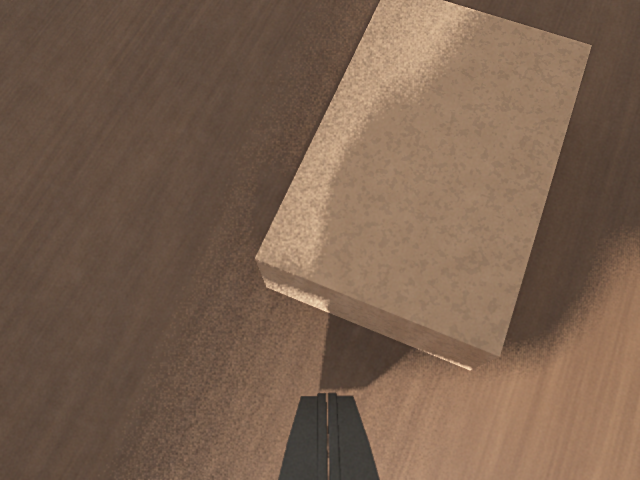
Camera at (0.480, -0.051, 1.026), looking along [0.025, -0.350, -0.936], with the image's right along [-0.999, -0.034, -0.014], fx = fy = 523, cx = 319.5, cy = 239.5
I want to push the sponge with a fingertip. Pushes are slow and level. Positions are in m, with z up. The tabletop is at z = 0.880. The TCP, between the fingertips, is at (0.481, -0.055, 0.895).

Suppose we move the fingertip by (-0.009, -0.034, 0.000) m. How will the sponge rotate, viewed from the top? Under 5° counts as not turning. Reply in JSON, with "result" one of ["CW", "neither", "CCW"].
{"result": "neither"}

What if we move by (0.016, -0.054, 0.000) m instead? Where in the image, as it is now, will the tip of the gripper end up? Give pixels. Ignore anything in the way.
(276, 206)
